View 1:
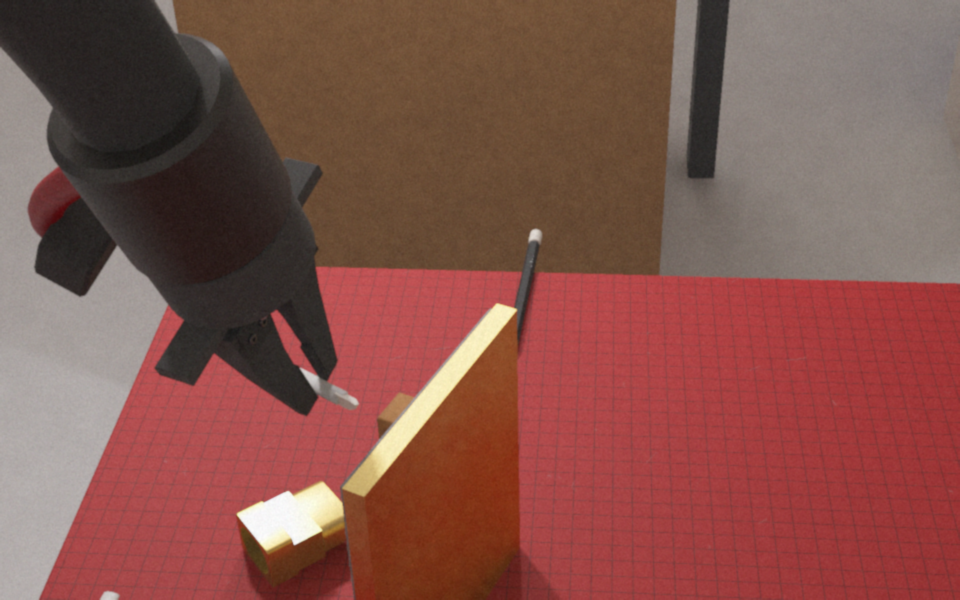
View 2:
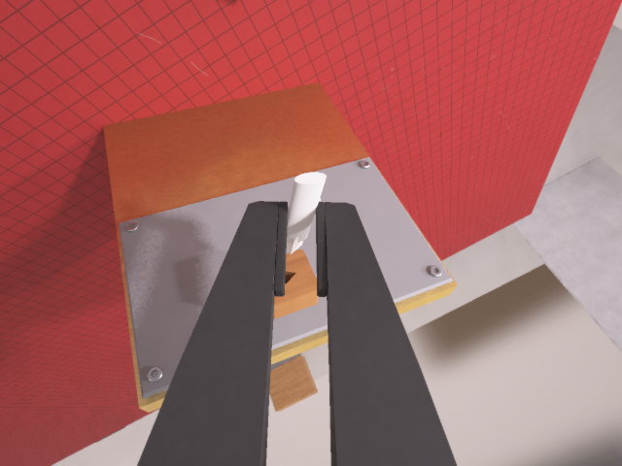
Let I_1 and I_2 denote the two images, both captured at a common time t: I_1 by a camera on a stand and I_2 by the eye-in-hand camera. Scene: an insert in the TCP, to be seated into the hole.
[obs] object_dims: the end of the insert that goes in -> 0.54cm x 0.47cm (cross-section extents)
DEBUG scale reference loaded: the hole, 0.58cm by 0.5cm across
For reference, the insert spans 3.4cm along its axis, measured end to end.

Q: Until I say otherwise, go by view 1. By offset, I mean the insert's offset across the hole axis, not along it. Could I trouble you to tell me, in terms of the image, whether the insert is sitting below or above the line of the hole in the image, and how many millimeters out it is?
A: Above, 1.3 mm

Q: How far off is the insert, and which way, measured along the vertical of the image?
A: 1.3 mm toward the top

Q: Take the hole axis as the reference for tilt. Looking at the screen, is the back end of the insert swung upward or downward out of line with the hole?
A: upward

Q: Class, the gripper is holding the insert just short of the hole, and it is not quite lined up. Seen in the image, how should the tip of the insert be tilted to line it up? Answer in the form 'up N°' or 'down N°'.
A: up 8°

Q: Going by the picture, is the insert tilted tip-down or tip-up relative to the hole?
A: tip-down

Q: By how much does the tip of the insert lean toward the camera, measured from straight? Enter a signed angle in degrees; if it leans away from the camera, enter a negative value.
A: 3°
